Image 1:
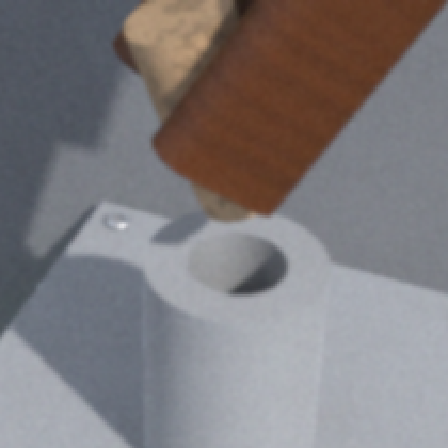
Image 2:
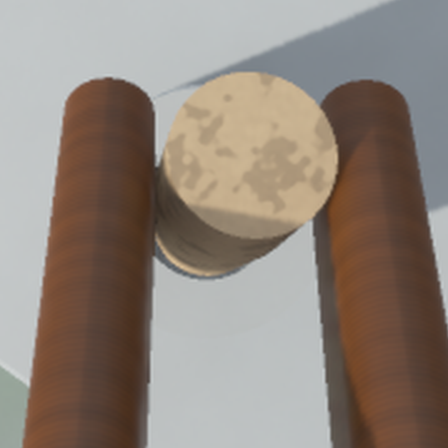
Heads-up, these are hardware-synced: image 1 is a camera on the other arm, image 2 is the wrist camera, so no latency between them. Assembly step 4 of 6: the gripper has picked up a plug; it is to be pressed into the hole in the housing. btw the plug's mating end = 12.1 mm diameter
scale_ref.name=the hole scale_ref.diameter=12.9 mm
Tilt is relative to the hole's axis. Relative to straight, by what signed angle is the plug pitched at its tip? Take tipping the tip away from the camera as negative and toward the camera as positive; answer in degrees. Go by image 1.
+2°
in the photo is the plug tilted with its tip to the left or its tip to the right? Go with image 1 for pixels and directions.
right
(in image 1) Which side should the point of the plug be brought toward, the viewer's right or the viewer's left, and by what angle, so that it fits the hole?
The viewer's left, 19°
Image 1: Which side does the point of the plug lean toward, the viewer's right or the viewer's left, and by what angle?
The viewer's right, 19°
